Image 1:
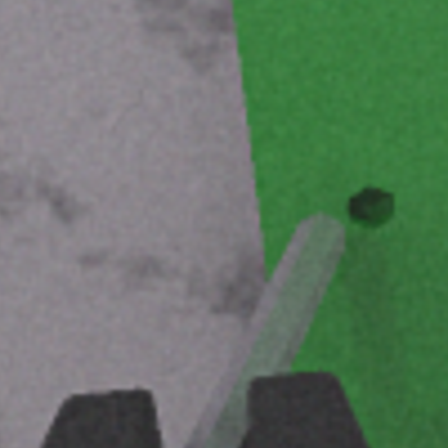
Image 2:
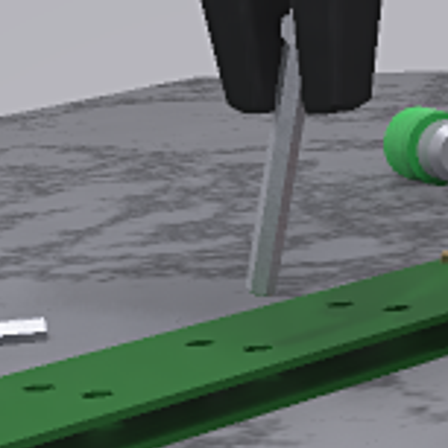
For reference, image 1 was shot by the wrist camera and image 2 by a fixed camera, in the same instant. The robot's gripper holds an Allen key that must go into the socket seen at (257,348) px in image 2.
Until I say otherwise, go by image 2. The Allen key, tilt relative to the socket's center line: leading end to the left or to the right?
left
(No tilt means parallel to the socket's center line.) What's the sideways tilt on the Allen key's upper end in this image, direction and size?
Right, 13.0°
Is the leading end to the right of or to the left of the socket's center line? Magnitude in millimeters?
right, 1.3 mm
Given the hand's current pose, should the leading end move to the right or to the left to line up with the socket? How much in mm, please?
left, 1.3 mm
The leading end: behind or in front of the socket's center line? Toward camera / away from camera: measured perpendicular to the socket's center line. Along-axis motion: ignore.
in front
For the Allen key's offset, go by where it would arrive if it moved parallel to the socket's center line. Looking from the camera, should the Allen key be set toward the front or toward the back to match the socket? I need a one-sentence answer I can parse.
It should be set toward the back.
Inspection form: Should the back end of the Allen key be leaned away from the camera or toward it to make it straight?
The back end should be leaned 11.5° away from the camera.
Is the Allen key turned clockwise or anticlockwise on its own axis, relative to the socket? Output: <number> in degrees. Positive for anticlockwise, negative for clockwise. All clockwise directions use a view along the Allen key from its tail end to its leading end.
+0.5
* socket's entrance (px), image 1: (371, 208)
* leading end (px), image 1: (323, 232)
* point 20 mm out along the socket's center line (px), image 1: (387, 309)
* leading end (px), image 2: (260, 291)
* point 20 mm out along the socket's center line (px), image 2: (248, 232)
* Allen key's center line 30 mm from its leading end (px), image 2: (288, 119)
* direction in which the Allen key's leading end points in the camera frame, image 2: [-0.18, 0.84, 0.51]
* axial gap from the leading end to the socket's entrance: 10.9 mm
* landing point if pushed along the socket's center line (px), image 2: (265, 355)
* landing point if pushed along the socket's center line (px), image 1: (318, 180)
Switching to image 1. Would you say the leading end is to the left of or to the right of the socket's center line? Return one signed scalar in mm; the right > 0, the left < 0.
-5.3
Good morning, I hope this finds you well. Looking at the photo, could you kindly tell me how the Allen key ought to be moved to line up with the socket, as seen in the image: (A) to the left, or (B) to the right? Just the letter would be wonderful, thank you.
B
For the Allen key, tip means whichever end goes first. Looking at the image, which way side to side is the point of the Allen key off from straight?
Right
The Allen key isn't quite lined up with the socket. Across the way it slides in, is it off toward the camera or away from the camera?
toward
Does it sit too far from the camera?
No.
